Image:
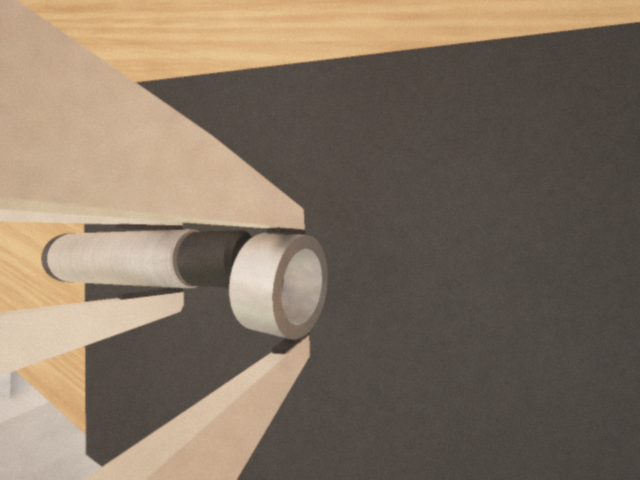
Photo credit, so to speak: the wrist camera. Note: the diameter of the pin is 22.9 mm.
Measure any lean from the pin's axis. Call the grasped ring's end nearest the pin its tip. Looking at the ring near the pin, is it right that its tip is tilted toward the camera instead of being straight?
No
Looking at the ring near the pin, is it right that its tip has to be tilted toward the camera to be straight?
Yes
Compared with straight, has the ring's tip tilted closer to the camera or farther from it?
Farther from the camera.
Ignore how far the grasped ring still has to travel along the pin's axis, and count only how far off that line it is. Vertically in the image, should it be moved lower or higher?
Higher
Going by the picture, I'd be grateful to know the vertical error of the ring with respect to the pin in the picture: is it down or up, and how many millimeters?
Down, 8.2 mm
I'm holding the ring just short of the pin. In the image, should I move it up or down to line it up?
up
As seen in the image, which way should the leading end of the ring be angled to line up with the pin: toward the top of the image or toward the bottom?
bottom
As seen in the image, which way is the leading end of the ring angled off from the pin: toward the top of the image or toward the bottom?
top
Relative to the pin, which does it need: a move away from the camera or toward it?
toward
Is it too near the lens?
No
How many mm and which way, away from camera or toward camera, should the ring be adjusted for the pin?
1.1 mm toward the camera.
